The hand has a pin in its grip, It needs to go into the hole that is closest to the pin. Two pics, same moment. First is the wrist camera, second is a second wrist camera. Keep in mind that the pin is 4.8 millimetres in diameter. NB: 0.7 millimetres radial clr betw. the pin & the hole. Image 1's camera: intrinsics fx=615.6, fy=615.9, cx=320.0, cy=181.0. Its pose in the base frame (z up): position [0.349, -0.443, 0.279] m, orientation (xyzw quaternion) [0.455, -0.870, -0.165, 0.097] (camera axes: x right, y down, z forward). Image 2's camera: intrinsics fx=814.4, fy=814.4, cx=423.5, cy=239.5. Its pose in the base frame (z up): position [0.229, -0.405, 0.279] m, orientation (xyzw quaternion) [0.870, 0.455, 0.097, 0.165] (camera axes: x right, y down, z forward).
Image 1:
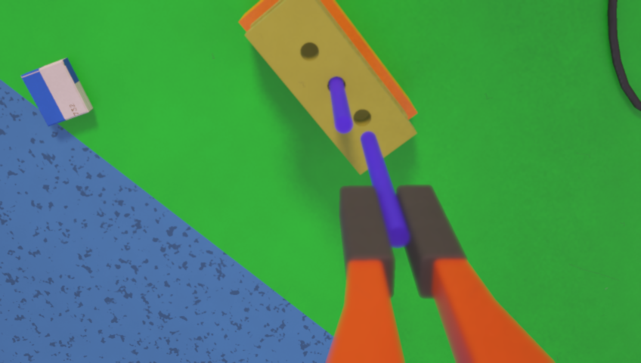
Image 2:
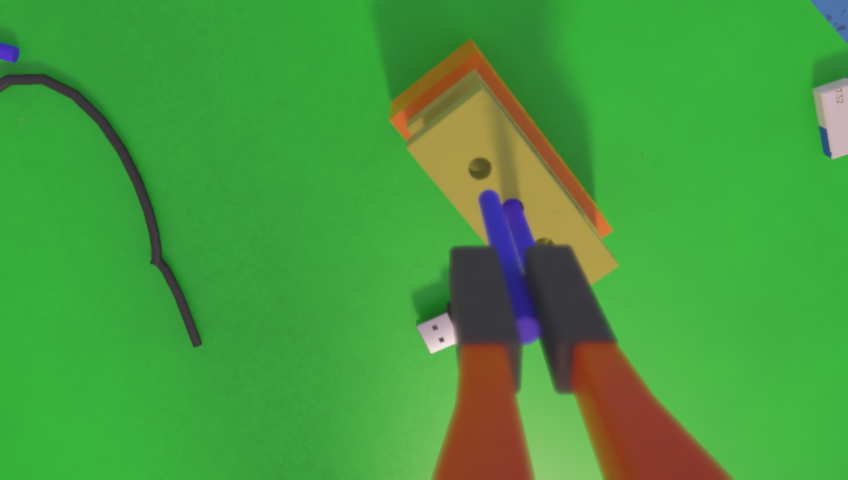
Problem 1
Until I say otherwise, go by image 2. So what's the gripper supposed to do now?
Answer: It's lined up and straight, so slide it straight in.
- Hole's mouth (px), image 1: [362, 117]
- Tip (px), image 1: [368, 138]
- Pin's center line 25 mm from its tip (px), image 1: [377, 168]
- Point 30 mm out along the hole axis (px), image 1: [370, 146]
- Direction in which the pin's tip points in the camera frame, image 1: [-0.02, -0.38, 0.92]
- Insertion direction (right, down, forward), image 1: [-0.02, -0.37, 0.93]
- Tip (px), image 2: [488, 199]
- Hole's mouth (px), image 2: [480, 168]
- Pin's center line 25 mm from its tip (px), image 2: [499, 238]
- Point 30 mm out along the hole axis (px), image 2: [491, 207]
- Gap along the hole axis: 23.6 mm
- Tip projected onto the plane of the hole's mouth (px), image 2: [480, 169]
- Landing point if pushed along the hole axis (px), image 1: [362, 117]

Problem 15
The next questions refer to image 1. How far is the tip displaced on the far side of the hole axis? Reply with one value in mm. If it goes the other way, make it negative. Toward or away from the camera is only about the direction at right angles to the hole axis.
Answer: -0.2

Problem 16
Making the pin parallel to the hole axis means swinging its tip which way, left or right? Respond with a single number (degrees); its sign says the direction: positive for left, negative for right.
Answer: 0
